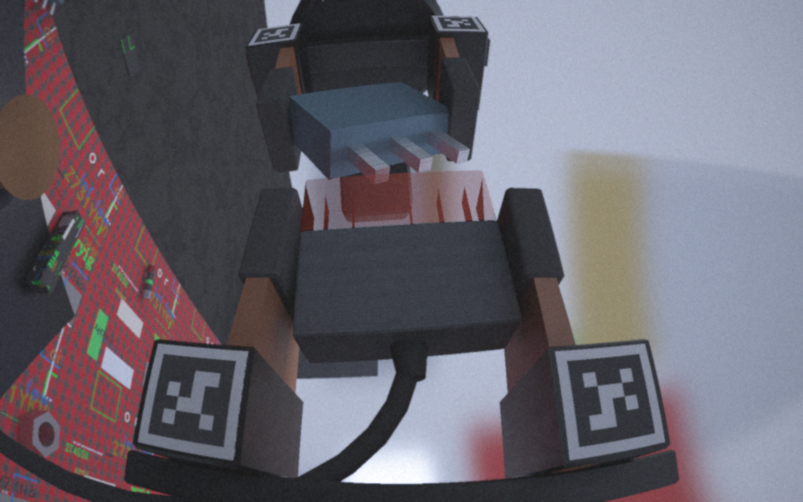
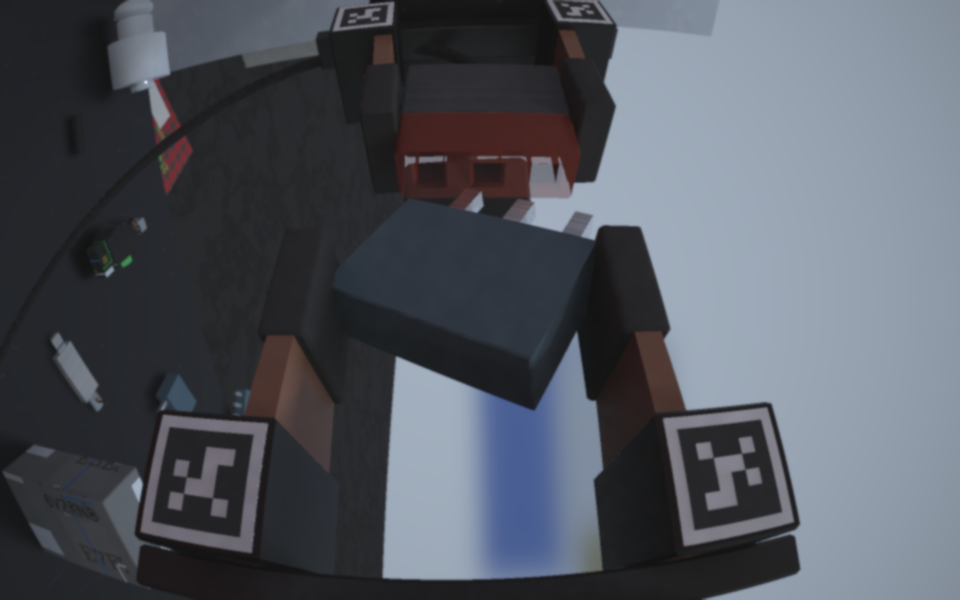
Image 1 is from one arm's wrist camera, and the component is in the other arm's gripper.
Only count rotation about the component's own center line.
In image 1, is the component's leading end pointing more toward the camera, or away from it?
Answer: toward
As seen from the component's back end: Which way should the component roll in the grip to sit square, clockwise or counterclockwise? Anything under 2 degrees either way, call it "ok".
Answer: clockwise
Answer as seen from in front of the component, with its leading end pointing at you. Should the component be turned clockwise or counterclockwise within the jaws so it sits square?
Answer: counterclockwise
